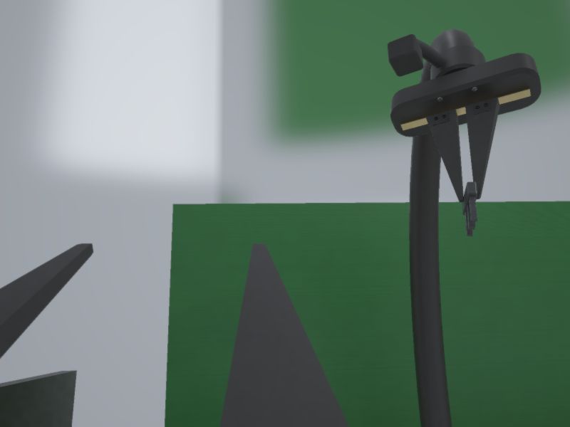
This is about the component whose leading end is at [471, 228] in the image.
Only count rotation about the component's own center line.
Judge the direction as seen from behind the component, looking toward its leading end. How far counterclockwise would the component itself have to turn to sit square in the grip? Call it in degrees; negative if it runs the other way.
-21

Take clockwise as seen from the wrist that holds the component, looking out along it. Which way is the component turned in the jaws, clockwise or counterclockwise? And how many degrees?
21 degrees counterclockwise
